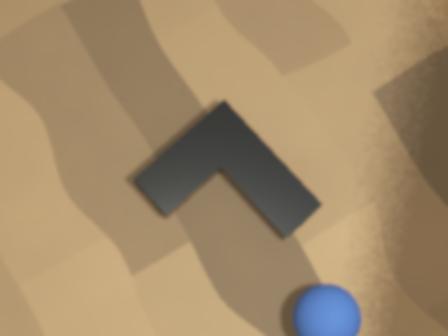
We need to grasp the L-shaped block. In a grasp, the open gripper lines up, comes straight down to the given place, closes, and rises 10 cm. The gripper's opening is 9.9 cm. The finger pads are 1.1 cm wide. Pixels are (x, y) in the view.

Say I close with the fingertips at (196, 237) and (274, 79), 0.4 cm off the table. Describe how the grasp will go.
It's held firmly, and lifts cleanly.
